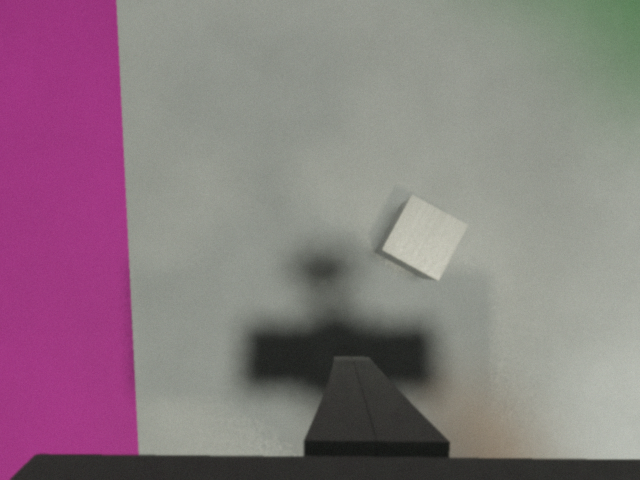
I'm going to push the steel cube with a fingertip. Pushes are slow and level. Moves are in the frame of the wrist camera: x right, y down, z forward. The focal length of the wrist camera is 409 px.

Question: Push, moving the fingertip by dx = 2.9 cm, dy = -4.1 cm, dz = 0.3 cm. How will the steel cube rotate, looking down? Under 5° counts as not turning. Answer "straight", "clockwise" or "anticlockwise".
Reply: anticlockwise

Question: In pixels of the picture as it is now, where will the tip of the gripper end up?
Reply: [431, 247]

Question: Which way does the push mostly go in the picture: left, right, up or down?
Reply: up

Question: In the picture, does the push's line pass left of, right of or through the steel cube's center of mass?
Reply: Right of it

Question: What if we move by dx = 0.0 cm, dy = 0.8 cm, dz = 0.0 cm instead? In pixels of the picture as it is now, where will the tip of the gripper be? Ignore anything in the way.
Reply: [350, 386]

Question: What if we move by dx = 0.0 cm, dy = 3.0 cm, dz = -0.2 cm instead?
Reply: [351, 453]

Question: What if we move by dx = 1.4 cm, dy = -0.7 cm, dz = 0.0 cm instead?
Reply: [391, 343]
